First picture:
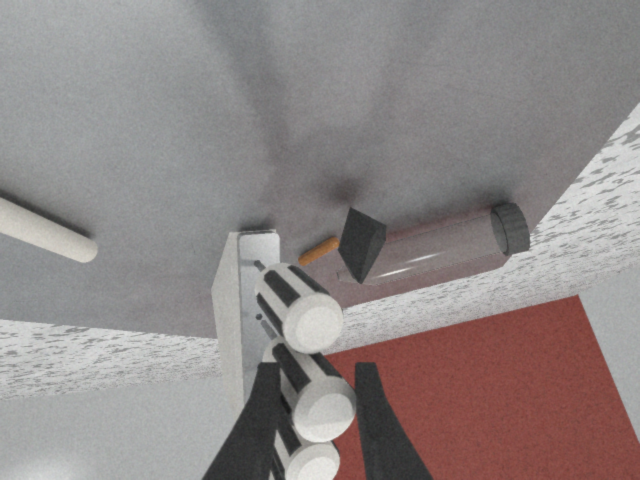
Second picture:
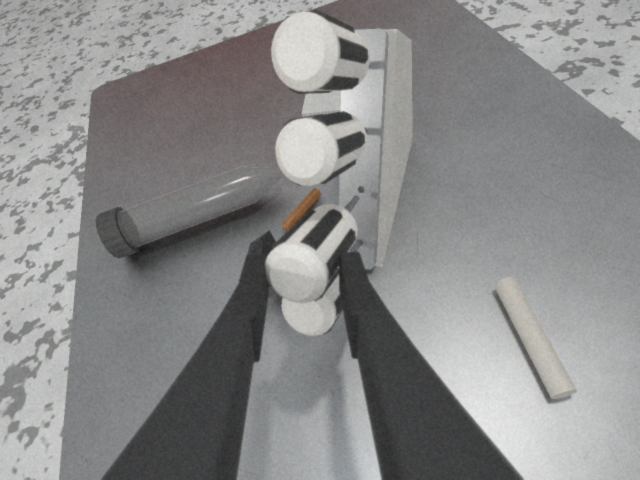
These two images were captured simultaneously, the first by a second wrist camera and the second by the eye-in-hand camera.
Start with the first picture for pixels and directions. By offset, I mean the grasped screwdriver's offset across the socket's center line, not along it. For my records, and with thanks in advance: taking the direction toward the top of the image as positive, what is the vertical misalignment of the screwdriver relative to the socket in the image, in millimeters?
+1.7 mm
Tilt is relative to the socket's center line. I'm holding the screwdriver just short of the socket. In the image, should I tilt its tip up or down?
Up
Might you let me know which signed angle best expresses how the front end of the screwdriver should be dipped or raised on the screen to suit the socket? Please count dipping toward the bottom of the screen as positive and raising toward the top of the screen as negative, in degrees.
-4°
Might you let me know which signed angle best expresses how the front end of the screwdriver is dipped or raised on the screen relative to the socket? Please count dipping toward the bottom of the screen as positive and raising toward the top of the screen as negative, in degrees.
+4°
